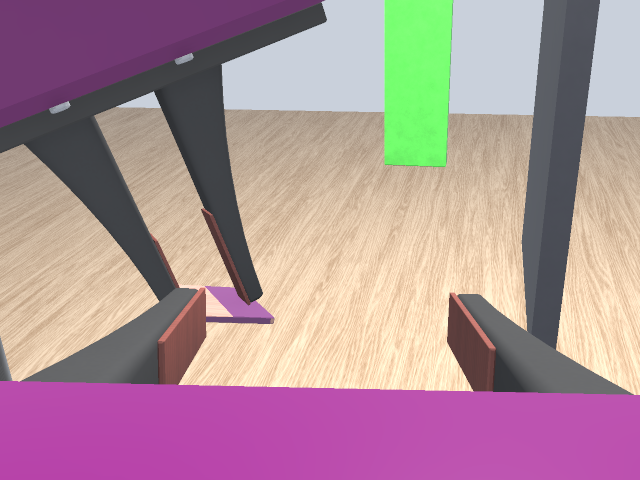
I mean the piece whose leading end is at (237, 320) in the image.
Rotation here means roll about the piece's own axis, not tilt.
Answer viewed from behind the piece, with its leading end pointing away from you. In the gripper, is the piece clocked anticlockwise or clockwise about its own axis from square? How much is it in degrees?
anticlockwise, 32 degrees
